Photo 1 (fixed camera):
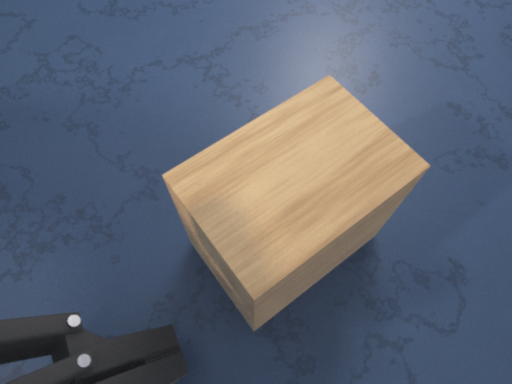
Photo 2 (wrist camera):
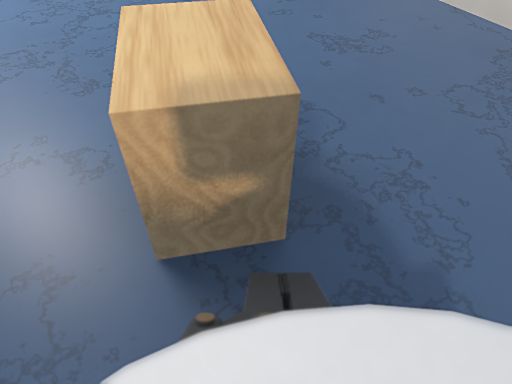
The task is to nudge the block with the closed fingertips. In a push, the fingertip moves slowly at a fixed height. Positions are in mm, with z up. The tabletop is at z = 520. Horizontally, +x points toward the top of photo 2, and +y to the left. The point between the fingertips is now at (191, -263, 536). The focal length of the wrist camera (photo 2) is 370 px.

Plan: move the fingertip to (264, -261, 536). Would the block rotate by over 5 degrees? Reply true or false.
true

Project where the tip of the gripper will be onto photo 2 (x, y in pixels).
(270, 162)

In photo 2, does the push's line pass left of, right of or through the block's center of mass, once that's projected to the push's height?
Right of it

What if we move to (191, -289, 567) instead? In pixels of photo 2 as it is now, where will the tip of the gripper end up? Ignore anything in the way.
(377, 248)

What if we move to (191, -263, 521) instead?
(278, 319)

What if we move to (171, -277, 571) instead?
(349, 306)

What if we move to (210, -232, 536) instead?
(199, 256)
